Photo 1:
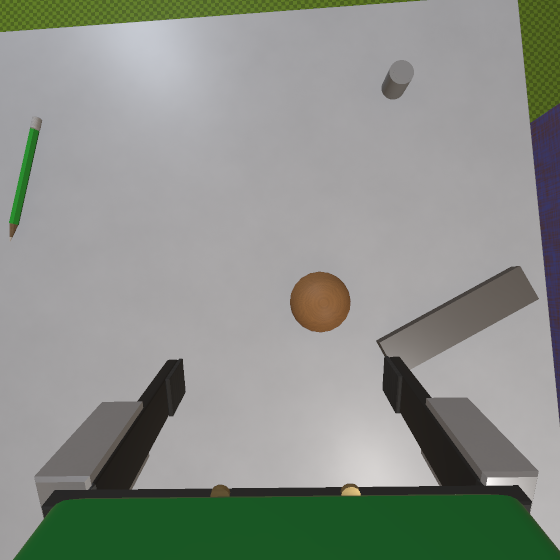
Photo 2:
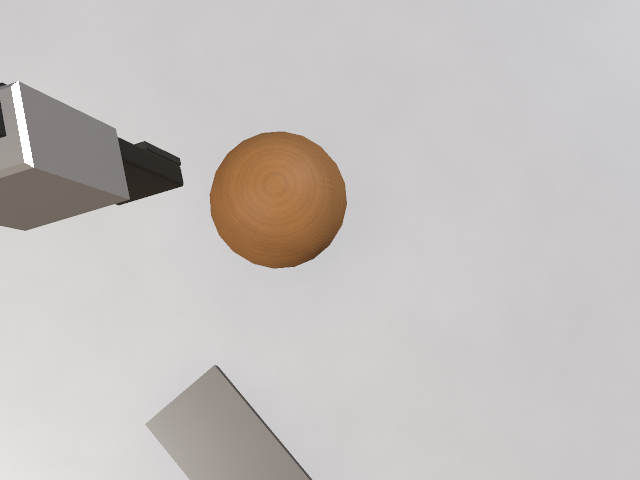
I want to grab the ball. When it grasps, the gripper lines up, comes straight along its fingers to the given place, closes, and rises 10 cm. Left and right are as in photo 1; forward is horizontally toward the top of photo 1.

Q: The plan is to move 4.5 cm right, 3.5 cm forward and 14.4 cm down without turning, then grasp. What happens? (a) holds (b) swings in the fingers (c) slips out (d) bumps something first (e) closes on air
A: a
